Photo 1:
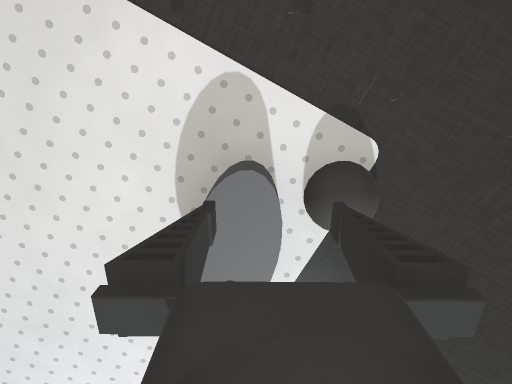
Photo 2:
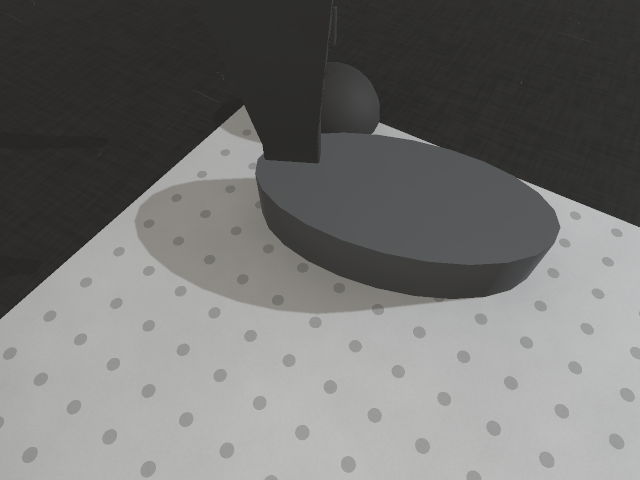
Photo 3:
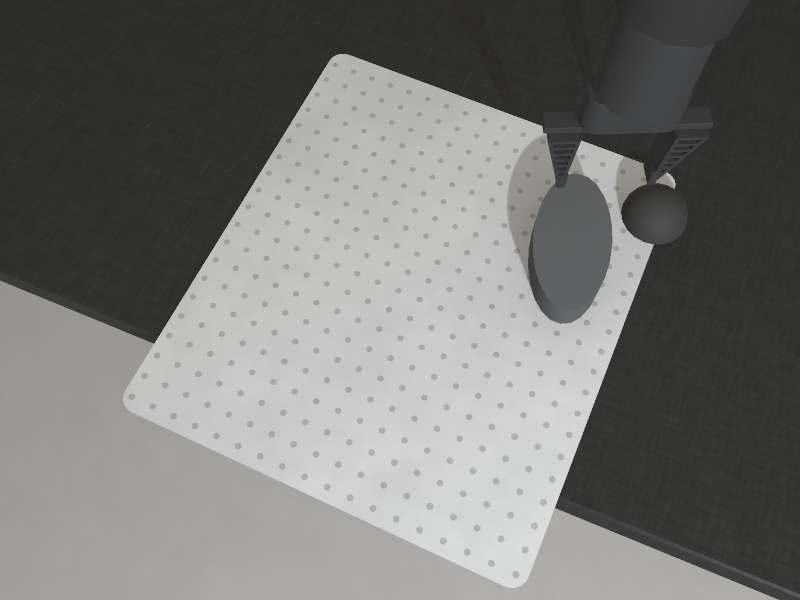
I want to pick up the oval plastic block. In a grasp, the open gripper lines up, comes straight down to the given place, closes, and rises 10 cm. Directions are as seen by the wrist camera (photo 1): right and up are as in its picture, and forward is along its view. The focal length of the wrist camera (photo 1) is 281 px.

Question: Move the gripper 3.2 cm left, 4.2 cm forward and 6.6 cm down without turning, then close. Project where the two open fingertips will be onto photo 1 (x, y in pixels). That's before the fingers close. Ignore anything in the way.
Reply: [178, 307] and [268, 307]

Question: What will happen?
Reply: The fingers miss it, and close on air.

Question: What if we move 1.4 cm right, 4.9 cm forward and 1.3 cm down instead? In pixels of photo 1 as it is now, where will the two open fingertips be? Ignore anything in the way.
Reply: [245, 228] and [332, 229]

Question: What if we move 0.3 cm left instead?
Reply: [209, 216] and [324, 217]

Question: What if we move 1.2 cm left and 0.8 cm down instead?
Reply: [193, 231] and [308, 232]

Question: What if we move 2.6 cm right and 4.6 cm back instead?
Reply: [267, 227] and [433, 228]

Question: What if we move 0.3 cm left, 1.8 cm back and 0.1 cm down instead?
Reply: [203, 221] and [334, 222]

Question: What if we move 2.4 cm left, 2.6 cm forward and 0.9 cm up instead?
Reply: [184, 198] and [282, 199]

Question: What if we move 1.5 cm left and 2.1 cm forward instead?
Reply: [196, 213] and [297, 214]
